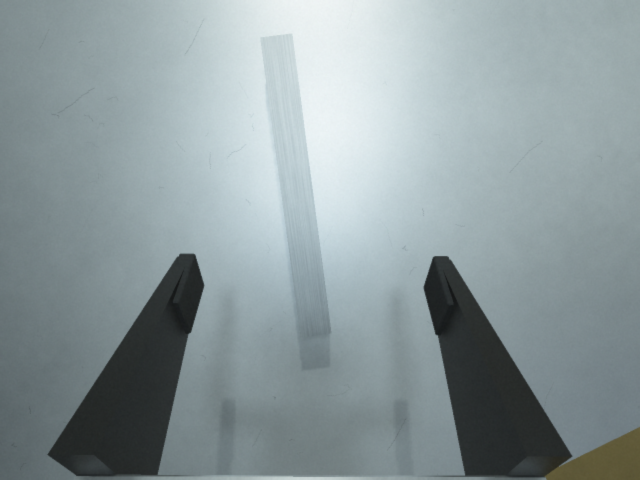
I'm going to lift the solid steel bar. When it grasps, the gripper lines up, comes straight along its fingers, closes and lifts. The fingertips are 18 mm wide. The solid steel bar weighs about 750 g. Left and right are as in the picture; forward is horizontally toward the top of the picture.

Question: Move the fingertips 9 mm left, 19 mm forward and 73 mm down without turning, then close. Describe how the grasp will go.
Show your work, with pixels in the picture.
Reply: Open fingertips: [220, 224] and [377, 225]
Their height above the table: 18 mm
Way in: clear.
The fingers overlap it by 23 mm from their tips.
Width at the pads: 21 mm
Once gripped, the pads press on it head-on.
Weight: about 750 g
Center of mass: [297, 190]
The pads can hold that.
Answer: It's held firmly, and lifts cleanly.
